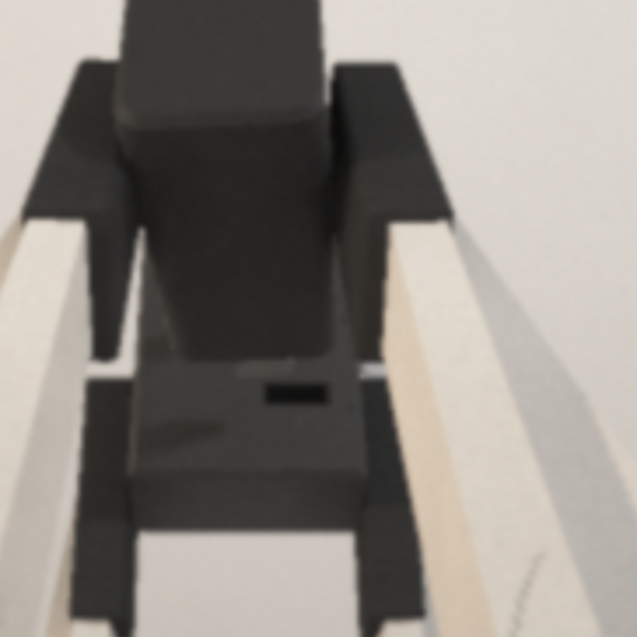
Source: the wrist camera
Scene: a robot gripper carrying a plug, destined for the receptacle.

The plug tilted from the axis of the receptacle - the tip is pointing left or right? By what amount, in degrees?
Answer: 4.8° right
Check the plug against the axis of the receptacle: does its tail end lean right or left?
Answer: left
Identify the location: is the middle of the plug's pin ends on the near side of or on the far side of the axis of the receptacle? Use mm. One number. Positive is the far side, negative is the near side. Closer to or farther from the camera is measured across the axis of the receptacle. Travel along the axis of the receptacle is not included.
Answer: -1.9
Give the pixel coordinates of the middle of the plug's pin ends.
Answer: (263, 324)
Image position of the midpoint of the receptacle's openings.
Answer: (295, 348)
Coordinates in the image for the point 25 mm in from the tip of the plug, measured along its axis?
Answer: (247, 196)
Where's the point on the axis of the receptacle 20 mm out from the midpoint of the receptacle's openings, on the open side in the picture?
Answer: (302, 257)
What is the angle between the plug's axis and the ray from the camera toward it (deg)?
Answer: 31.4
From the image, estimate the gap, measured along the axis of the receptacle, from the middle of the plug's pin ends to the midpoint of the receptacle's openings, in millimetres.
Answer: 8.3
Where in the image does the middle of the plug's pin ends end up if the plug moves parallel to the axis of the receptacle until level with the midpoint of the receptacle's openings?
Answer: (262, 360)
